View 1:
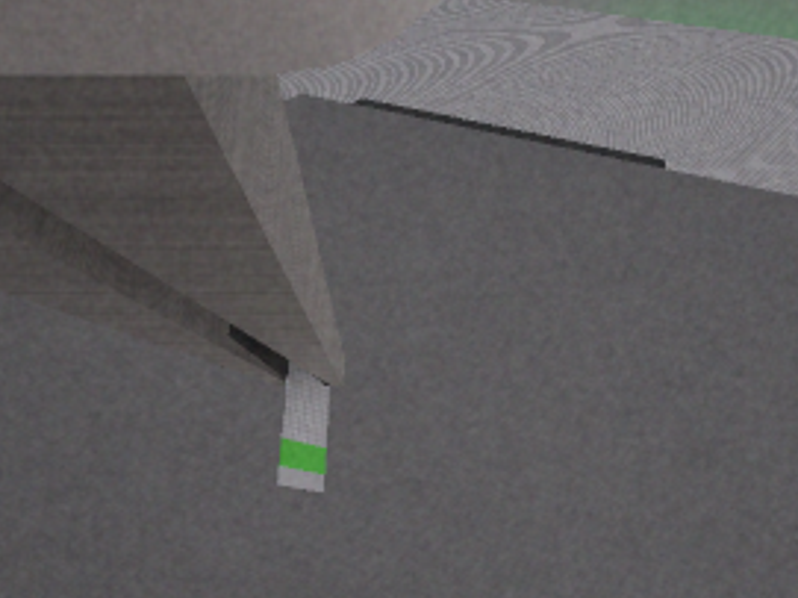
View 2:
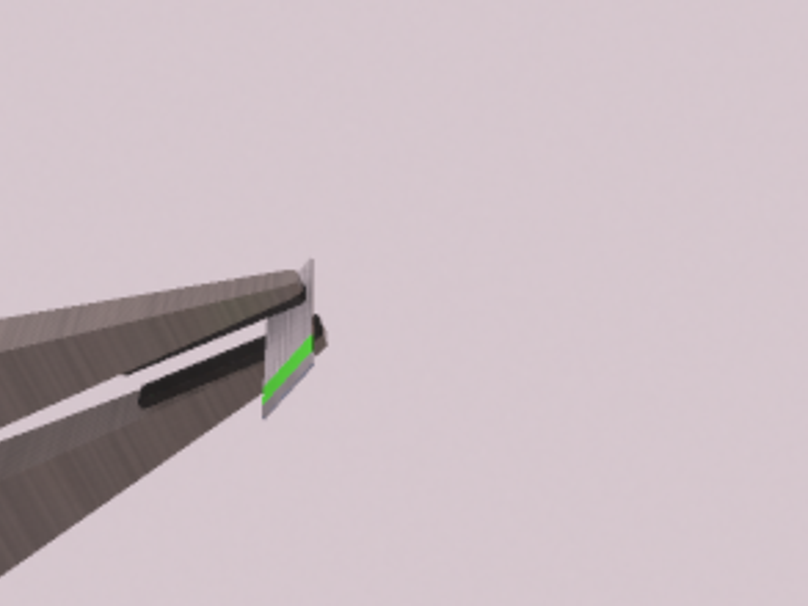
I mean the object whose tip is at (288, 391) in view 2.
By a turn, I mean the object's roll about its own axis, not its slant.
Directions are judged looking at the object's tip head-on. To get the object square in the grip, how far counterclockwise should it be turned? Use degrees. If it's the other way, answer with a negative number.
-26.7
